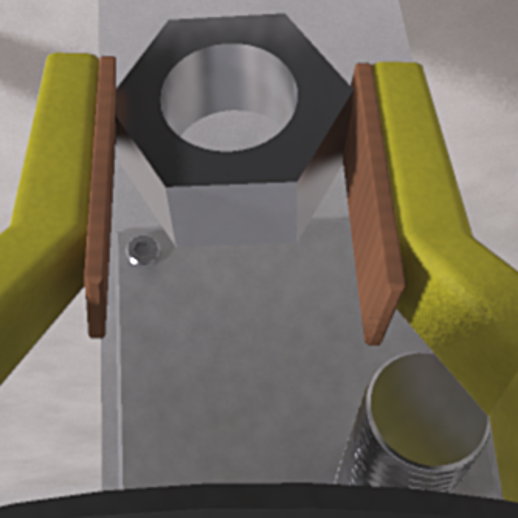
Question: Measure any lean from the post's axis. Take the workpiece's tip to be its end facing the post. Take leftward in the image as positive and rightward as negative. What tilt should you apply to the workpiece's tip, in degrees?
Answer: 4°
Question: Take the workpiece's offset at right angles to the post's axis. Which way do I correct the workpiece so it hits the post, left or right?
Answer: right
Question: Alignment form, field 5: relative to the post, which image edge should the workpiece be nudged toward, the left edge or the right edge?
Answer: Right edge
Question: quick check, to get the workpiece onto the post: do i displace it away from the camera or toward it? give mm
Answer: toward the camera, 20 mm
